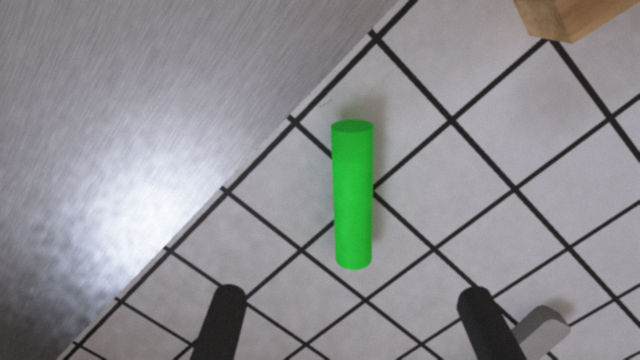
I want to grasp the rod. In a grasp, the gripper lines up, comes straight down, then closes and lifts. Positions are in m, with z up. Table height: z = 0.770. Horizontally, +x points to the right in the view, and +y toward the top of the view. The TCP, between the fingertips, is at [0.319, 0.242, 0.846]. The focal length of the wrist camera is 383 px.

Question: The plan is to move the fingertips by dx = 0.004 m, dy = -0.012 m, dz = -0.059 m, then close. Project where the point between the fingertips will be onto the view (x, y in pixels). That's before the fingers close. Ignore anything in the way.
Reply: [351, 233]

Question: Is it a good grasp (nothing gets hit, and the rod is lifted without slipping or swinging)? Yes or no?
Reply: No

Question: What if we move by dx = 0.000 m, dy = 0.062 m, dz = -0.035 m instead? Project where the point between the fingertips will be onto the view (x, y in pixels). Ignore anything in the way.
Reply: [351, 102]

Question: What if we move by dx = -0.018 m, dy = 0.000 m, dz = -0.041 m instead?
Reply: [306, 233]

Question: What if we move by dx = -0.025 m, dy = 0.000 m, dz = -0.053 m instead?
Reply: [293, 220]

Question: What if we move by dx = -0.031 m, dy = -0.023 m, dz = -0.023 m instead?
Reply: [277, 300]

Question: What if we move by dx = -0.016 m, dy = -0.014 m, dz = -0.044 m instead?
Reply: [311, 255]

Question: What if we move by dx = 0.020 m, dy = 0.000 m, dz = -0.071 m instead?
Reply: [380, 201]

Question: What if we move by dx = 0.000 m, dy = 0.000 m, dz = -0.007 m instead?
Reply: [350, 284]
